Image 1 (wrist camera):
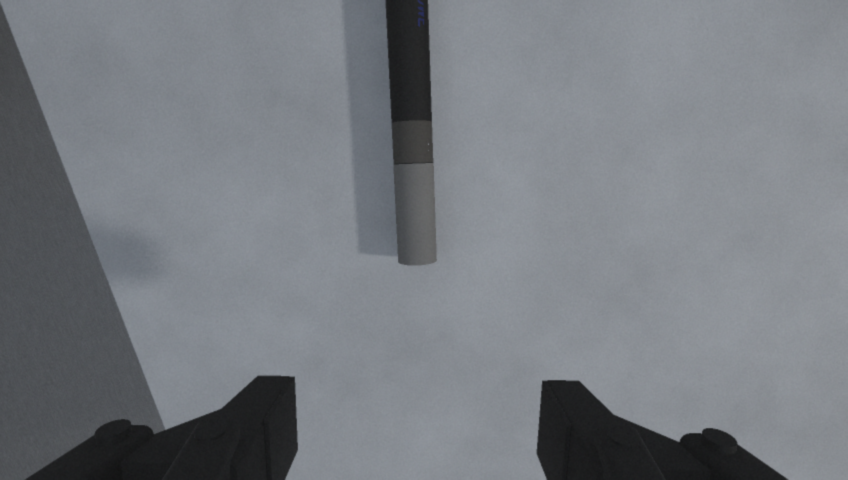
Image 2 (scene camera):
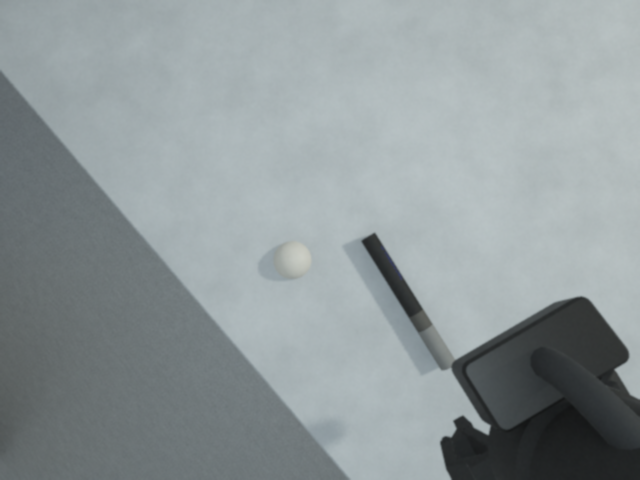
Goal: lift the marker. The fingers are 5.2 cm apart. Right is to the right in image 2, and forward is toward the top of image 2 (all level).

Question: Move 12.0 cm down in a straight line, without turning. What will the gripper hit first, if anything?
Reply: The table
